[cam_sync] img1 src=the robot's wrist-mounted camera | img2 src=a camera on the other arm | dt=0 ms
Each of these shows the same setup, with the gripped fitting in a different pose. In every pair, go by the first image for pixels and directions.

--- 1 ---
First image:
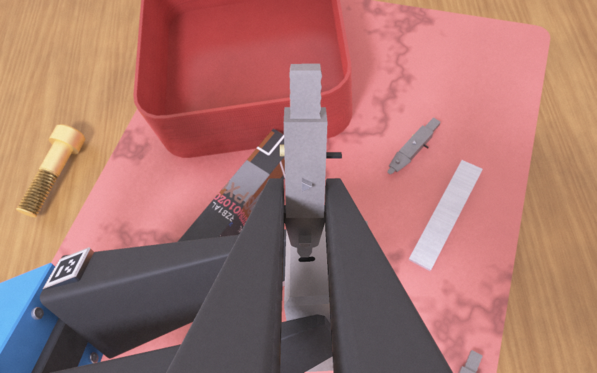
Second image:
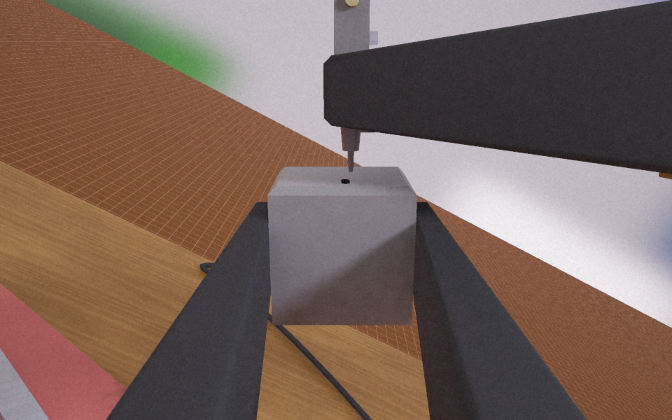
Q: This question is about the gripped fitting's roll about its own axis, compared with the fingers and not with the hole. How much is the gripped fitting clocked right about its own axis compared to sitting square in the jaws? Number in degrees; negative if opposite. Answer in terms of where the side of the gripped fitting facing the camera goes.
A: 0
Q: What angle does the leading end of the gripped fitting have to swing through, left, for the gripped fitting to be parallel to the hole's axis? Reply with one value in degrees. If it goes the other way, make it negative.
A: -5
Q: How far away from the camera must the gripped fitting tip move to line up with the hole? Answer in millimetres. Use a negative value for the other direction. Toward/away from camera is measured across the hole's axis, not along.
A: +1
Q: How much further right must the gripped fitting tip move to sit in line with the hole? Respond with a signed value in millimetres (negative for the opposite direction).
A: +1
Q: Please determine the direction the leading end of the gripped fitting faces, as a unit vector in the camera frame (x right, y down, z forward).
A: [0.00, 0.81, 0.59]

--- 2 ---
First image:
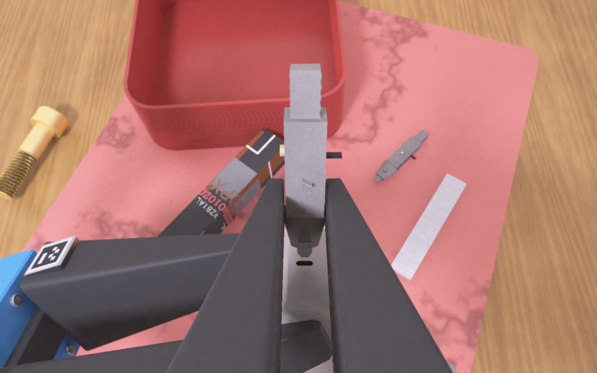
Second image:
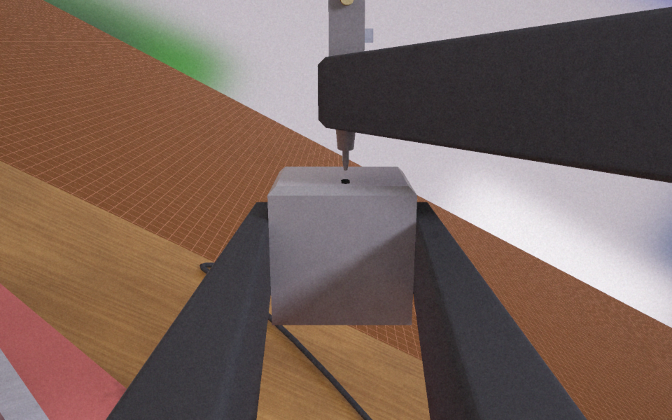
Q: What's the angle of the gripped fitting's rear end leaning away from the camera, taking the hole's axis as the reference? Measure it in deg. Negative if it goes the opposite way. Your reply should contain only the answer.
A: 0
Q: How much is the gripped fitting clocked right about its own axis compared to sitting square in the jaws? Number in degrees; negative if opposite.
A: 0
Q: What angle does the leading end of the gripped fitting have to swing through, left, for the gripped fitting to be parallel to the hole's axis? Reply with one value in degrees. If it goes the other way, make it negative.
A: 0
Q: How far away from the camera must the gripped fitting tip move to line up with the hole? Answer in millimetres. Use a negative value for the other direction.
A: 0
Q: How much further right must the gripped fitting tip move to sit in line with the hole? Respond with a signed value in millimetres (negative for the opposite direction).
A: 0
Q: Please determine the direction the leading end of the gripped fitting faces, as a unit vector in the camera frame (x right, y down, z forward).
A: [0.00, 0.81, 0.59]

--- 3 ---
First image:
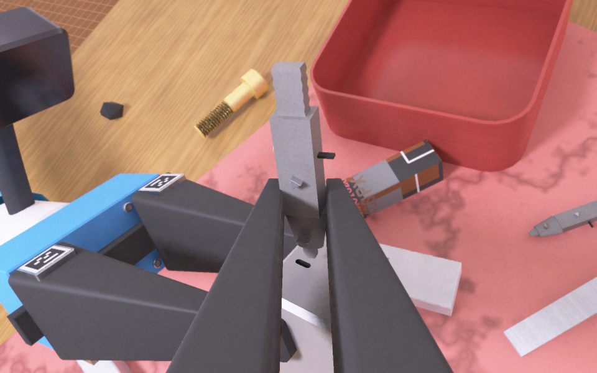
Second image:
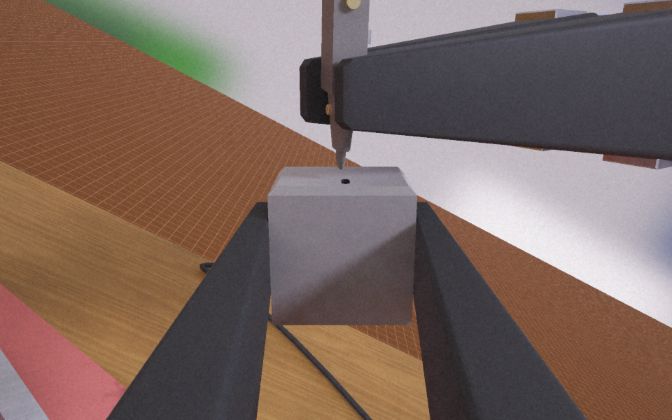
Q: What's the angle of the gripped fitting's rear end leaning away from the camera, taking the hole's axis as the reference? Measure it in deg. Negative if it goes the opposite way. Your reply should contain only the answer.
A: +2
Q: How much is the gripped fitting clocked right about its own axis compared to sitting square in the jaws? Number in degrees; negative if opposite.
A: -18
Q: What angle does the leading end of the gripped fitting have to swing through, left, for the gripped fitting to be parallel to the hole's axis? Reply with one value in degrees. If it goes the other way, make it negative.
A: +6
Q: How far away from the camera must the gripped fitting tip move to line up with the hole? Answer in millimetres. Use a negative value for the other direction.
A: 0
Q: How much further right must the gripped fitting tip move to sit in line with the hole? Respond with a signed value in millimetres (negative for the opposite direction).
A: -3
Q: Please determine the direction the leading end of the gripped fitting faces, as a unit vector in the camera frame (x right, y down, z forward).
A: [0.10, 0.82, 0.56]
